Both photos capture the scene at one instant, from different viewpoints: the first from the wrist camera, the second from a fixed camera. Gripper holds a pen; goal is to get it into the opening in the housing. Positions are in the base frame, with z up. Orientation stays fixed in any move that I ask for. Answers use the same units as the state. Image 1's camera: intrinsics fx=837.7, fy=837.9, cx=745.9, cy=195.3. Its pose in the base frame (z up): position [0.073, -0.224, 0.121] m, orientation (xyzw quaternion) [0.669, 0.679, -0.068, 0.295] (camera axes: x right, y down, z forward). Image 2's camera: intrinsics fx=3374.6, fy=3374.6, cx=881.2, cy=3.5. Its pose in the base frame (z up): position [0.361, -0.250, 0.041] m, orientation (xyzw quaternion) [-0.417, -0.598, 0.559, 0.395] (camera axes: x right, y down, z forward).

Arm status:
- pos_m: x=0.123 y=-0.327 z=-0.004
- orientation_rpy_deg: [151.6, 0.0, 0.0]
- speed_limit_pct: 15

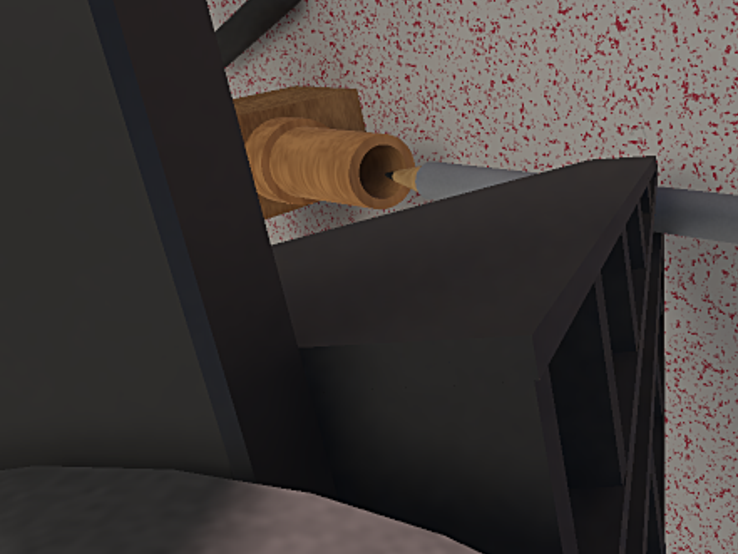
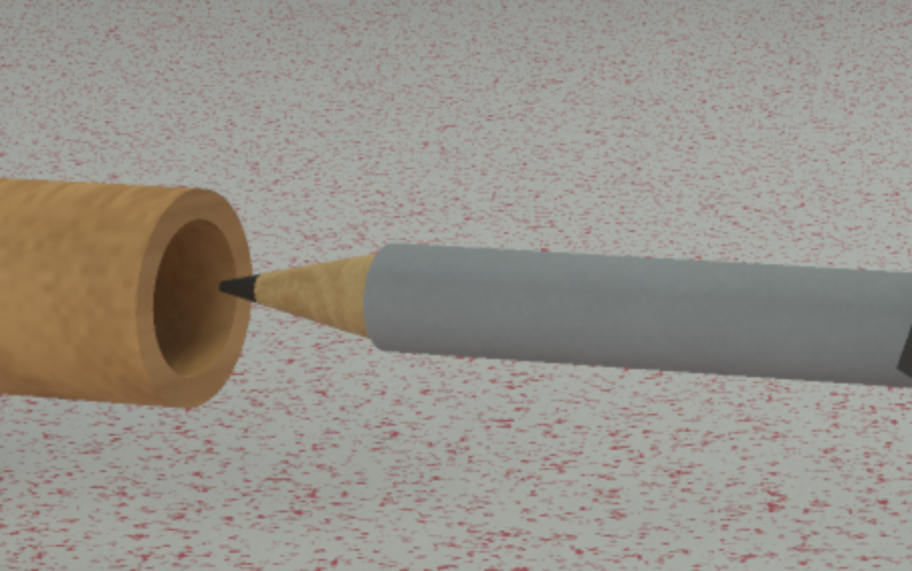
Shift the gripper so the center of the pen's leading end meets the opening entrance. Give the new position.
x=0.123 y=-0.330 z=-0.005

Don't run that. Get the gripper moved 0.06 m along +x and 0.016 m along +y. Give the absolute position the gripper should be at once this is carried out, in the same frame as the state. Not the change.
x=0.183 y=-0.311 z=-0.004
